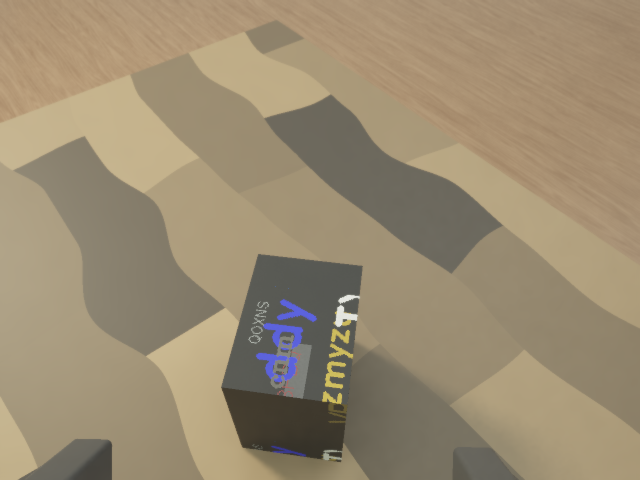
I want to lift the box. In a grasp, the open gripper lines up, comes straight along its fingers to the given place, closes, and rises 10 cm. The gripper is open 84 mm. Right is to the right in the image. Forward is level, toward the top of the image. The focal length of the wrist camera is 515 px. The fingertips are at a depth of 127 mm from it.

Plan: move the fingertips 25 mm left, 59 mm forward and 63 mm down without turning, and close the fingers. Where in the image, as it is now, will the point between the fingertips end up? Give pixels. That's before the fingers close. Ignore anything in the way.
[235, 365]

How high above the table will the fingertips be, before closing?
50 mm

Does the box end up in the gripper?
No.

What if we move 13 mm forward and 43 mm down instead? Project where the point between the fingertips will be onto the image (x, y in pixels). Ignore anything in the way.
[290, 465]

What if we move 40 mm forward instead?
[288, 327]

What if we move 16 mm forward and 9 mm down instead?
[286, 418]

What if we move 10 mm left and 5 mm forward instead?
[244, 446]

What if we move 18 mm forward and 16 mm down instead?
[287, 421]

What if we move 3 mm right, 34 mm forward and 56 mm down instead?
[302, 417]

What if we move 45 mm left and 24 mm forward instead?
[123, 378]
